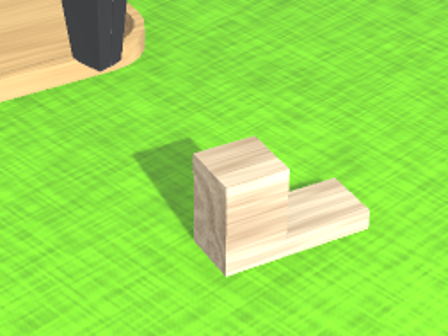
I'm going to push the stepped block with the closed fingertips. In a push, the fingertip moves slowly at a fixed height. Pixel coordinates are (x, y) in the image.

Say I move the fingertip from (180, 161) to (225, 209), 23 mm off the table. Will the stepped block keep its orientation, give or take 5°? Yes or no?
No
